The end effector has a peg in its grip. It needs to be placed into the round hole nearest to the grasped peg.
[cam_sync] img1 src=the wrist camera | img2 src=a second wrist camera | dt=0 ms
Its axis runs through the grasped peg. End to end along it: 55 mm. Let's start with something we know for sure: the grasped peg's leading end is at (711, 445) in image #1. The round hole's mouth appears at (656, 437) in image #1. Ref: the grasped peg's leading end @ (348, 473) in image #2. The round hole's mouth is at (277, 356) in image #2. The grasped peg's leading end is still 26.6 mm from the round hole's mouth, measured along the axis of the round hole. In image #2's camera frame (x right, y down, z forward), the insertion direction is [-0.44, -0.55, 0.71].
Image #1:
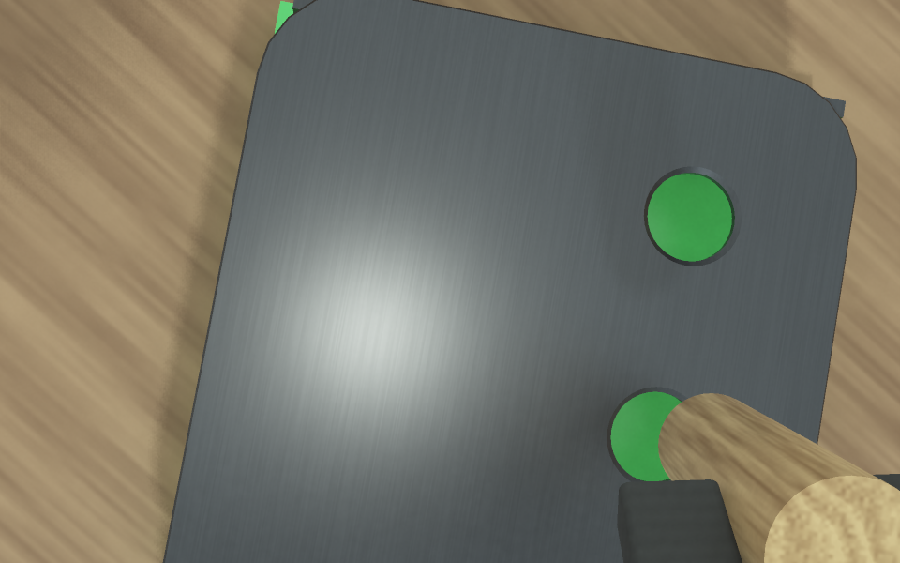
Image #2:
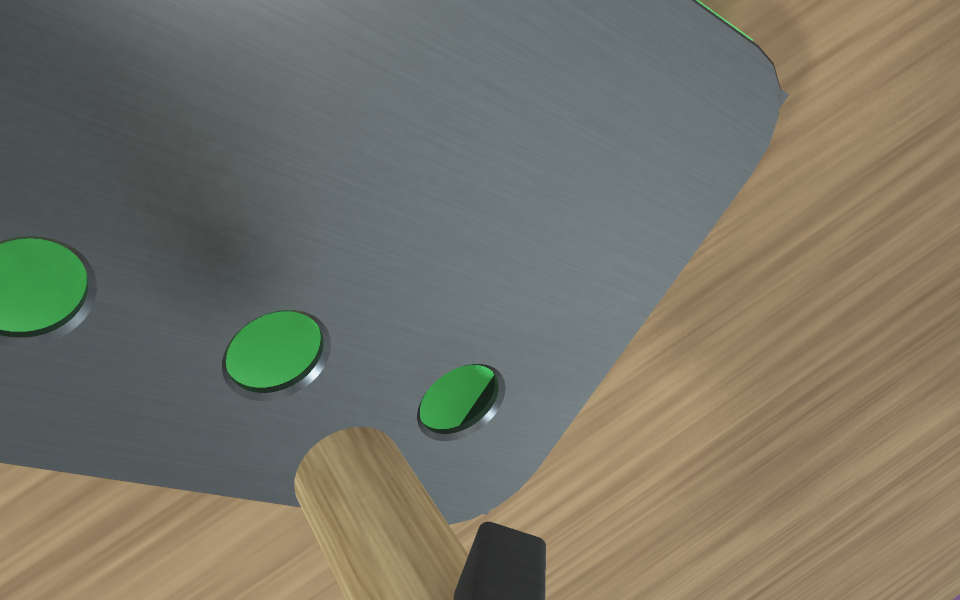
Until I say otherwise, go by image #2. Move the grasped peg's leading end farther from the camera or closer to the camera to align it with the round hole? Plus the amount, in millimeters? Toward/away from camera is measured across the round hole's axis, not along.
1.3 mm closer

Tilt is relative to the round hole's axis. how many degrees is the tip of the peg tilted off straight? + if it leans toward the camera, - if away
-8°

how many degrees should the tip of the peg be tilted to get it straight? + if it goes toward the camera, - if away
+8°

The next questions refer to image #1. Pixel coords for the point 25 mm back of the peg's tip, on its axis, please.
(758, 485)

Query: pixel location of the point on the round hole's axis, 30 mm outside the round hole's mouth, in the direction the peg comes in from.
(718, 460)

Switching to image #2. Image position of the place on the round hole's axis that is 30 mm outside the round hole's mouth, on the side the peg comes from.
(346, 489)

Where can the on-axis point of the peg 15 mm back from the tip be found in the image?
(387, 542)

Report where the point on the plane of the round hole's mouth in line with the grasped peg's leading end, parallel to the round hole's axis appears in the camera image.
(287, 358)

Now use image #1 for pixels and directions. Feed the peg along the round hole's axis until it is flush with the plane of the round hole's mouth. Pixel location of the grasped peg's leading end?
(658, 427)
